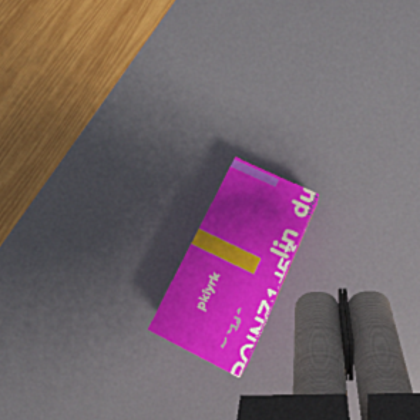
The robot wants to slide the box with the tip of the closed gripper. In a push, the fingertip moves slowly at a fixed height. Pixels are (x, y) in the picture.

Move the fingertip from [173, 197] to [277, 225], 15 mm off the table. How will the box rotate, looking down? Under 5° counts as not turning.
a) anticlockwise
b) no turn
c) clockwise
c
